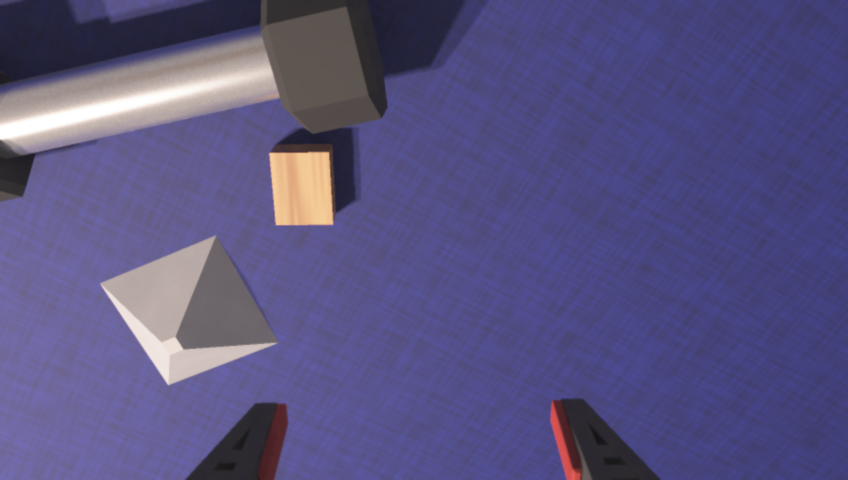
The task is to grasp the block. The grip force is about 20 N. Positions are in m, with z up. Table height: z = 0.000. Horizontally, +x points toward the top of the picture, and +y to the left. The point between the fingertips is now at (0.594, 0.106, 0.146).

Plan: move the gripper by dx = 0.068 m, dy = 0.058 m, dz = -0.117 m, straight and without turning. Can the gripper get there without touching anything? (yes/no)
no

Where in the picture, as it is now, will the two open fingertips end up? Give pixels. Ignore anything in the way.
(144, 1) and (314, 0)

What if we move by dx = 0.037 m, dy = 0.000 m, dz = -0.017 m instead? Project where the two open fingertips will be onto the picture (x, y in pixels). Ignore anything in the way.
(287, 209) and (549, 206)
